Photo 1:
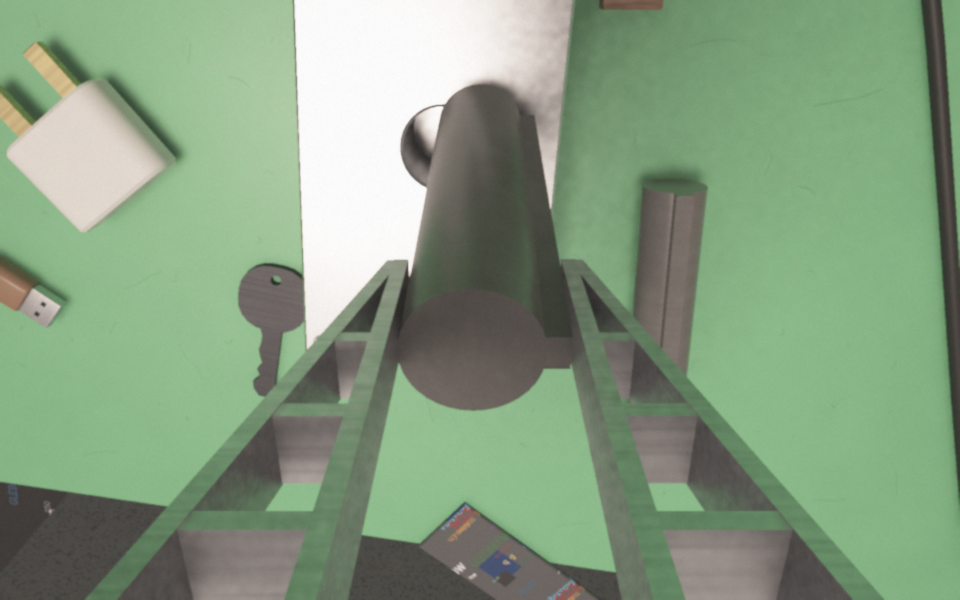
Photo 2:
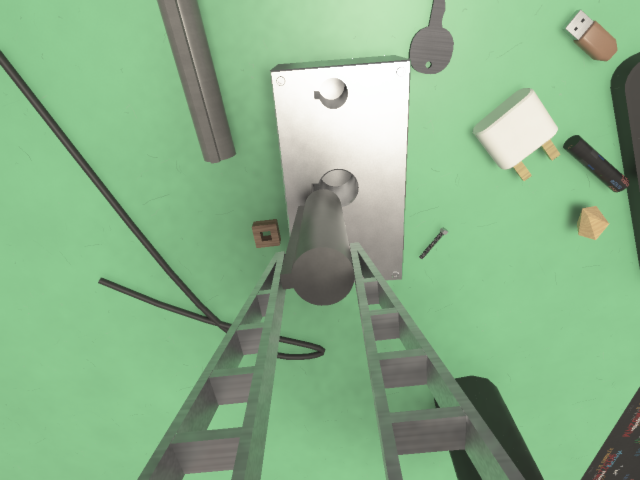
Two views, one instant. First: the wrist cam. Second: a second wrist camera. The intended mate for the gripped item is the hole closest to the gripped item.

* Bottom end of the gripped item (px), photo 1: (479, 125)
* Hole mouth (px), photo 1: (443, 149)
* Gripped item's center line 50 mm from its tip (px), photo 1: (477, 200)
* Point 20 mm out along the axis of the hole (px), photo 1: (439, 162)
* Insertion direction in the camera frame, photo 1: [0.00, -0.39, 0.92]
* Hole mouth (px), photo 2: (338, 188)
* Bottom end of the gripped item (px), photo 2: (323, 207)
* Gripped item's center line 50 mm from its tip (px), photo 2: (322, 231)
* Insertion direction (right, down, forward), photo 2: [0.00, -0.48, 0.88]
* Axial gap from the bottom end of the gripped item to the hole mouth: 0.0080 m
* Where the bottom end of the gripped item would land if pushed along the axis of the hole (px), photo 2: (322, 202)
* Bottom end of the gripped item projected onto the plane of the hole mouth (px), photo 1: (479, 121)
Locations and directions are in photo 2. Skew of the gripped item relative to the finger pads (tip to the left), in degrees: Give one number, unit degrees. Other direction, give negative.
0
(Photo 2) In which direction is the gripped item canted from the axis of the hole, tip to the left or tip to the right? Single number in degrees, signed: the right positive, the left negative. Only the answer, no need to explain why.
0
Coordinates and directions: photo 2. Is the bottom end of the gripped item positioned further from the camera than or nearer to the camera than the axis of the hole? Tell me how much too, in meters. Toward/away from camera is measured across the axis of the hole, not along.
Further, 0.0083 m
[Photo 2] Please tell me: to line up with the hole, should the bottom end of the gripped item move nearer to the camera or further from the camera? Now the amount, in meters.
Nearer, 0.0083 m
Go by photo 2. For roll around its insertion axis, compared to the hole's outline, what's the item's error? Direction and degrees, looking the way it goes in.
Counterclockwise 4°
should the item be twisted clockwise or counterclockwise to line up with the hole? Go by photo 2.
clockwise
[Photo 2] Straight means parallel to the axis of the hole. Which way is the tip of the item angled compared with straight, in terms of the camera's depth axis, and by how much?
Away from the camera, 10°
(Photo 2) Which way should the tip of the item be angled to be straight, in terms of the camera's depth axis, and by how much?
Toward the camera, 10°
